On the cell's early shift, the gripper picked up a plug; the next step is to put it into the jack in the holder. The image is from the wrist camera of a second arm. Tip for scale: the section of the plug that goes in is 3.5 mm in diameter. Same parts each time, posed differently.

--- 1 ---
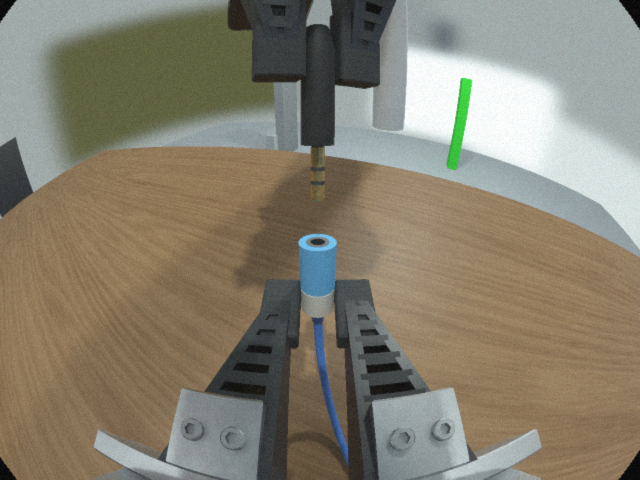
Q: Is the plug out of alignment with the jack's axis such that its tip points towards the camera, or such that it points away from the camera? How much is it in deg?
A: 0°

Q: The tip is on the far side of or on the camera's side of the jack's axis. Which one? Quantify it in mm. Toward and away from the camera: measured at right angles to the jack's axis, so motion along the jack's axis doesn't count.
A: 0.0 mm
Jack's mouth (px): [317, 241]

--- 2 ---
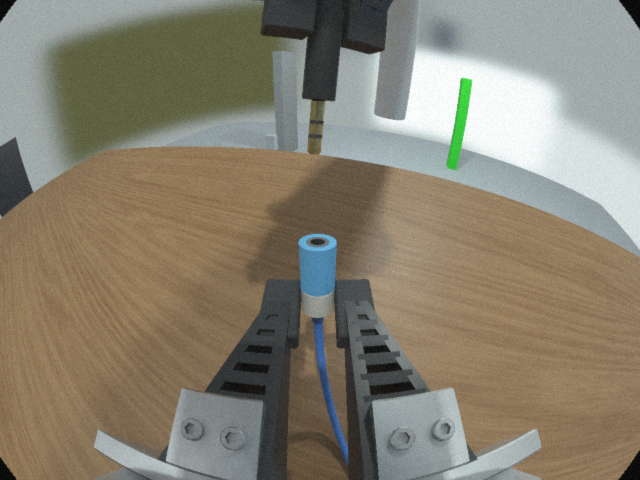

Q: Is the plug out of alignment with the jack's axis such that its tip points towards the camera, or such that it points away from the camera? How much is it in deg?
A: Away, 3°

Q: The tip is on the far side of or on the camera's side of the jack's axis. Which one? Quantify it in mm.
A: Far side, 2.7 mm
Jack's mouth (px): [317, 241]

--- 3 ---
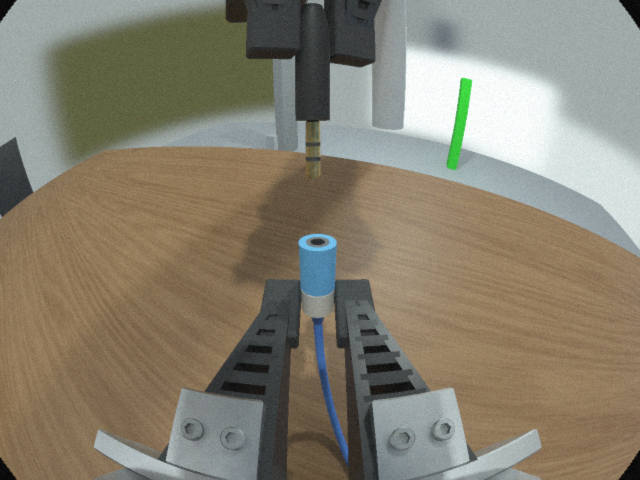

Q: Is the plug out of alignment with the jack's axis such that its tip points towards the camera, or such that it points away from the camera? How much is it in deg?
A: Towards, 1°

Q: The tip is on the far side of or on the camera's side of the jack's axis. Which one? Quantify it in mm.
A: Camera's side, 0.9 mm
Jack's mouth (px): [317, 241]

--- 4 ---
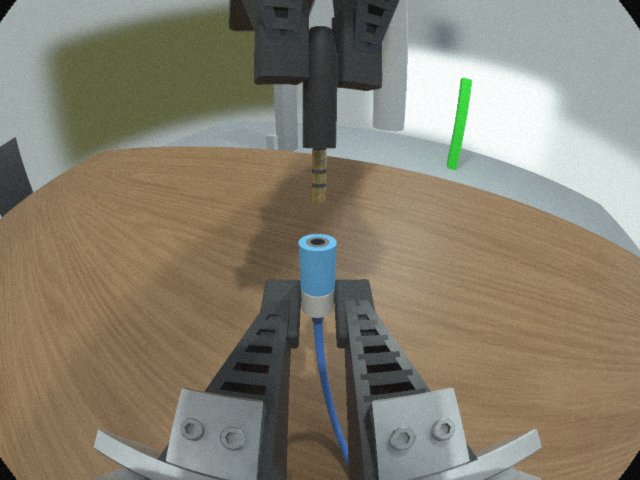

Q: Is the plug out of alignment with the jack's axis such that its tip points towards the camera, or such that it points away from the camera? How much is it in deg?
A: 0°

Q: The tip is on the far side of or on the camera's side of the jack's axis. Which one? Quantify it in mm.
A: Far side, 0.1 mm
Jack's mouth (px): [317, 241]

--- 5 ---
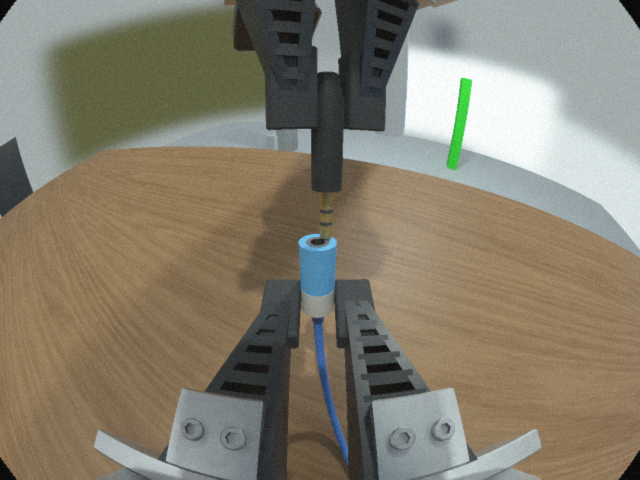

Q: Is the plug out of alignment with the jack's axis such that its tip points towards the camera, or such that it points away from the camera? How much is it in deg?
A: Towards, 2°

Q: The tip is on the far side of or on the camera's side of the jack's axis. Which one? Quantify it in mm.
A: Far side, 2.2 mm
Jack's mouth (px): [317, 241]

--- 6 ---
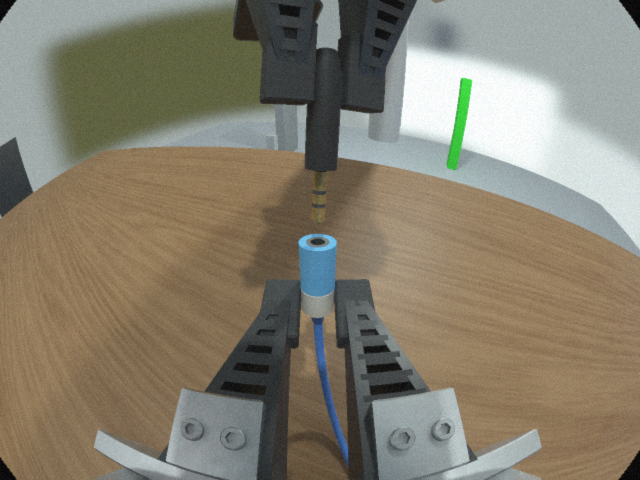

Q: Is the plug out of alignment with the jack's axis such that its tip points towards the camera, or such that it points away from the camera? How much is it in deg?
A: Towards, 2°

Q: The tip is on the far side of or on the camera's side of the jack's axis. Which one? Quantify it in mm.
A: Far side, 0.2 mm
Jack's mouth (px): [317, 241]

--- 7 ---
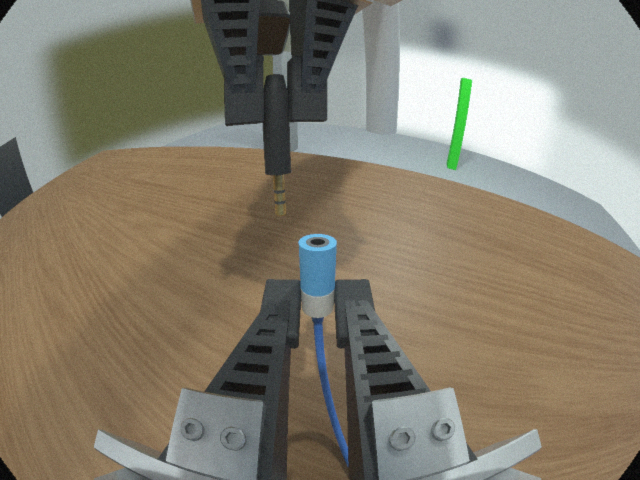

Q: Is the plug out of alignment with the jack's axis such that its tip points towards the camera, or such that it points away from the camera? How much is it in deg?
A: 0°

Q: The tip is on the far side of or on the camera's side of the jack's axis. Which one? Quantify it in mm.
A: Far side, 15.5 mm
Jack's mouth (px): [317, 241]

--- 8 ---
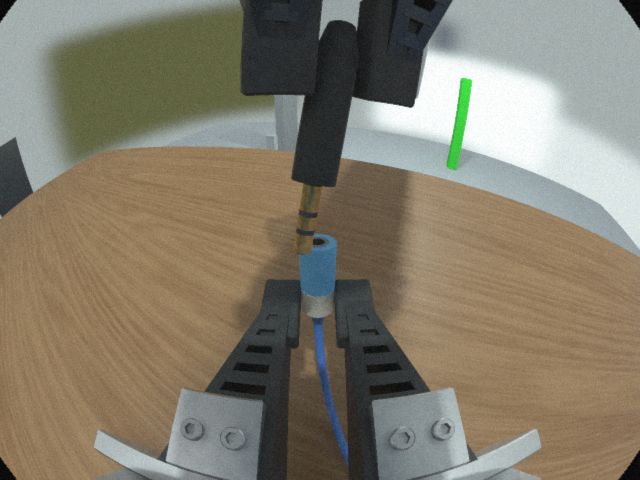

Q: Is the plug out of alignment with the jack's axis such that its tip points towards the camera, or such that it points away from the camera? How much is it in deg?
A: Towards, 4°

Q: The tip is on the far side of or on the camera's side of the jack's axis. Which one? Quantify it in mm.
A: Camera's side, 17.5 mm
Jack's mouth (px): [317, 241]
